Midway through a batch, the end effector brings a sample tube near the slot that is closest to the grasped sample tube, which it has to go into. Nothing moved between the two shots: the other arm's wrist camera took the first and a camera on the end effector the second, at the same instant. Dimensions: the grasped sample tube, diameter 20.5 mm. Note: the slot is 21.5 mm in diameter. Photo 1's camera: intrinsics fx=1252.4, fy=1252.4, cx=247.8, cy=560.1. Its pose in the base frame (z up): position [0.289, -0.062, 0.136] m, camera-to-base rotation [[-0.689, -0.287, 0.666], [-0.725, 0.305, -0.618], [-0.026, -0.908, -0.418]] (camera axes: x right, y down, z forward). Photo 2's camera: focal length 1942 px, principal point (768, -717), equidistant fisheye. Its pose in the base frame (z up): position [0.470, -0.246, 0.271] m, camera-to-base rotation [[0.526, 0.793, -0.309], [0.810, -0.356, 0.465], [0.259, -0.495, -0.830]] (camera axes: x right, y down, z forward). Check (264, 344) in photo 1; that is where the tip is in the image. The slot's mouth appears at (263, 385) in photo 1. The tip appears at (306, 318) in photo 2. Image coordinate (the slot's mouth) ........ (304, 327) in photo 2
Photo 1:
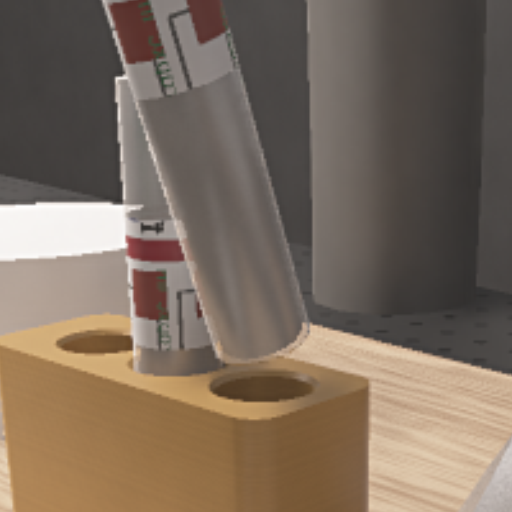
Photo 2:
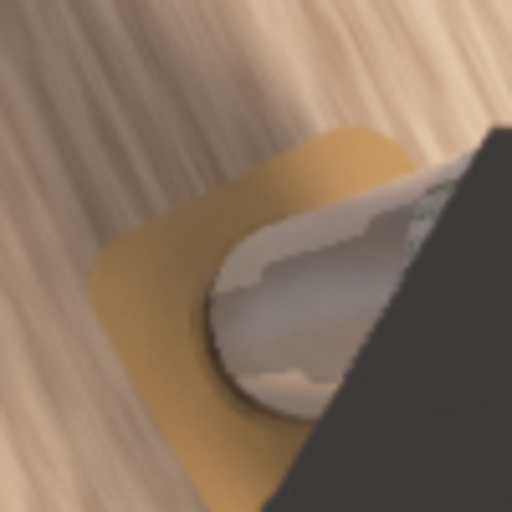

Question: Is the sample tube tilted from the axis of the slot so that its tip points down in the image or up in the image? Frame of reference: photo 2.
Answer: down
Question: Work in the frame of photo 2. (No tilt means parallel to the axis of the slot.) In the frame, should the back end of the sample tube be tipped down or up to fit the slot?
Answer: down
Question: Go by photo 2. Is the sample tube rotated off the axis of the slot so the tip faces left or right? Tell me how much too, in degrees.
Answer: left, 15.6 deg
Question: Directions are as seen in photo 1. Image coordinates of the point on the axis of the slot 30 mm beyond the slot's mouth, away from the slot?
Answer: (260, 242)
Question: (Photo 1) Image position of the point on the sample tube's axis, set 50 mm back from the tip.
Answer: (193, 107)
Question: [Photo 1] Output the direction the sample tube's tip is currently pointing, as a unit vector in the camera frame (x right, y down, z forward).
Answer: [0.27, 0.81, 0.53]
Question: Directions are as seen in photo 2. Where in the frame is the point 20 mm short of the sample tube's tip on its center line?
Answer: (374, 304)
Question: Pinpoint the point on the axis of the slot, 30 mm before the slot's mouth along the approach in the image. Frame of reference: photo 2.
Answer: (315, 331)
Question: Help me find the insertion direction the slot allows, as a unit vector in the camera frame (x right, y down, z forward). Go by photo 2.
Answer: [-0.26, 0.49, 0.83]
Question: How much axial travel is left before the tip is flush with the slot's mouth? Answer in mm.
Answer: 9.1 mm
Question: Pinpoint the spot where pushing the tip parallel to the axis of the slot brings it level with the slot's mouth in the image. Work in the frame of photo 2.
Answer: (303, 318)
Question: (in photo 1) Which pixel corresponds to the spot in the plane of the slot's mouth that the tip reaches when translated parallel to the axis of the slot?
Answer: (264, 386)
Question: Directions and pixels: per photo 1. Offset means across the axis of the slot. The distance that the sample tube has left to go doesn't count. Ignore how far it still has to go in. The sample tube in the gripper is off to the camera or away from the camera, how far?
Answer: To the camera, 0.9 mm.
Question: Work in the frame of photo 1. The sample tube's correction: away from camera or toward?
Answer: Away from the camera.
